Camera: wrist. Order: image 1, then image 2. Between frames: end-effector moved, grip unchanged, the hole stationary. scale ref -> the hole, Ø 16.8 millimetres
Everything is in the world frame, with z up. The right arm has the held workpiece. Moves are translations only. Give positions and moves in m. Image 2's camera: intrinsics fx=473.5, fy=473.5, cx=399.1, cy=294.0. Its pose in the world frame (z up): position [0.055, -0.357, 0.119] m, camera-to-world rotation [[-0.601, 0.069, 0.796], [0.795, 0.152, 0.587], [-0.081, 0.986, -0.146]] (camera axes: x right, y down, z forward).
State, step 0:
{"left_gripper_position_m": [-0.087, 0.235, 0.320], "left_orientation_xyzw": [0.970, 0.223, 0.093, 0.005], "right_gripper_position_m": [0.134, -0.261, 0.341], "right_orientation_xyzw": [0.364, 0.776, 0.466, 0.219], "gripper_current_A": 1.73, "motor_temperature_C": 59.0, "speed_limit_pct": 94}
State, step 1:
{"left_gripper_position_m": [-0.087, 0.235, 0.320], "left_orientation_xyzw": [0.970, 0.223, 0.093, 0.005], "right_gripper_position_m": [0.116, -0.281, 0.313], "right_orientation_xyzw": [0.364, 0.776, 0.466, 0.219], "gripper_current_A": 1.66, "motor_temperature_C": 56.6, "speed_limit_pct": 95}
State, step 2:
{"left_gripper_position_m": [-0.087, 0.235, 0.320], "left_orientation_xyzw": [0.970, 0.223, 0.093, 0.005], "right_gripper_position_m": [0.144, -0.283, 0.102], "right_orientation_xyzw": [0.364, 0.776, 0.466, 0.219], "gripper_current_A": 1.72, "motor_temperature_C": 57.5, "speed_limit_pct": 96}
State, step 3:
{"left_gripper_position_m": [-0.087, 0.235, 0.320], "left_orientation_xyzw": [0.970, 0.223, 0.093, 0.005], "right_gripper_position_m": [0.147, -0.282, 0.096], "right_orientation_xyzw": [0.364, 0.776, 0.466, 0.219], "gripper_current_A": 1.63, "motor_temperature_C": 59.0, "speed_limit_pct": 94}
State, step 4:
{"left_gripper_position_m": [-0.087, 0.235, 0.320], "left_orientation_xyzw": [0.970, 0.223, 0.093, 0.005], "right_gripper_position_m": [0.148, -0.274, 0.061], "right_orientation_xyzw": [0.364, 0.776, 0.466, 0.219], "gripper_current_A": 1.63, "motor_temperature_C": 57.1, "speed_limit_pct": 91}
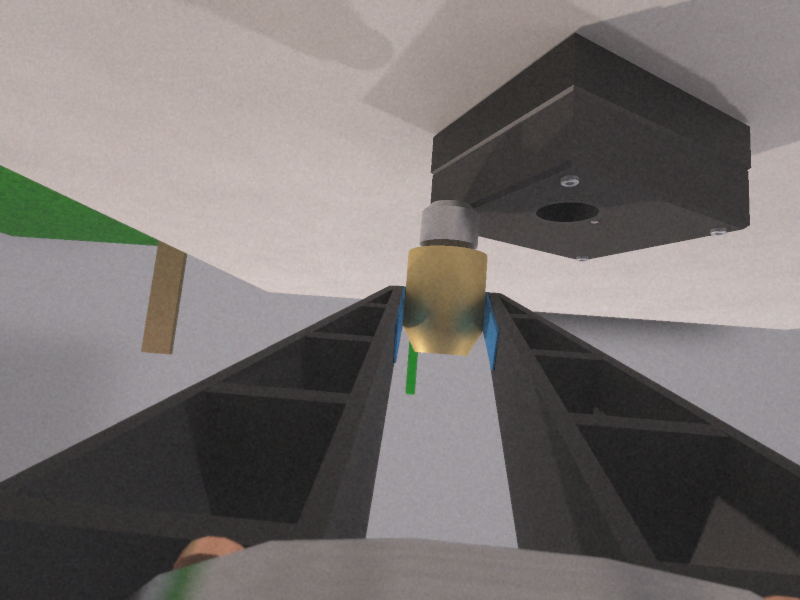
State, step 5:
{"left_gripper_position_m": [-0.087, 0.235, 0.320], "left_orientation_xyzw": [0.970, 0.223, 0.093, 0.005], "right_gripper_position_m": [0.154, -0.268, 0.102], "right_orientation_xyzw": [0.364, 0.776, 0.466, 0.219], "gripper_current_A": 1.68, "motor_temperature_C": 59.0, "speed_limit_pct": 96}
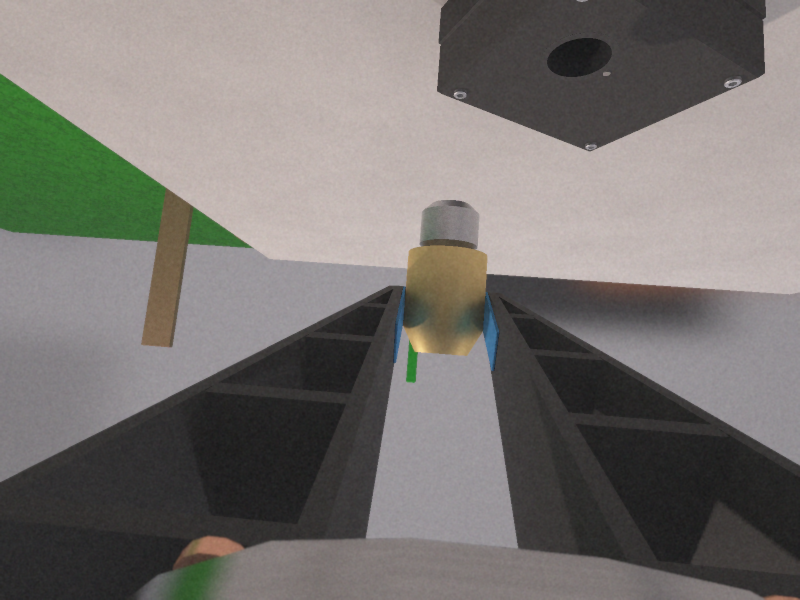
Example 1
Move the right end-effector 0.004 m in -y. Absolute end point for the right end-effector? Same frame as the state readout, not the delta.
[0.154, -0.272, 0.102]
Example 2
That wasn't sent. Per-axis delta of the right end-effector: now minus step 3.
[0.007, 0.014, 0.006]
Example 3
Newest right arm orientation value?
[0.364, 0.776, 0.466, 0.219]
